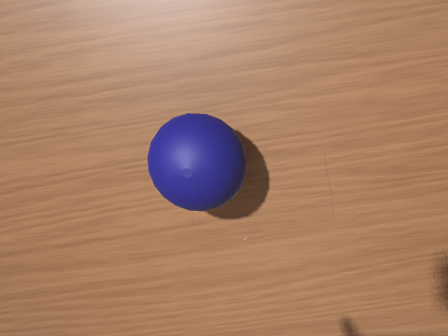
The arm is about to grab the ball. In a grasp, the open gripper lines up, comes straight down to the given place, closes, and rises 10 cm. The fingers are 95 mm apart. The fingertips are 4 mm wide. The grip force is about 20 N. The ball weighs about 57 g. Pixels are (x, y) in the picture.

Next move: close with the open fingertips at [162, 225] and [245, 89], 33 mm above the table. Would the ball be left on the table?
No
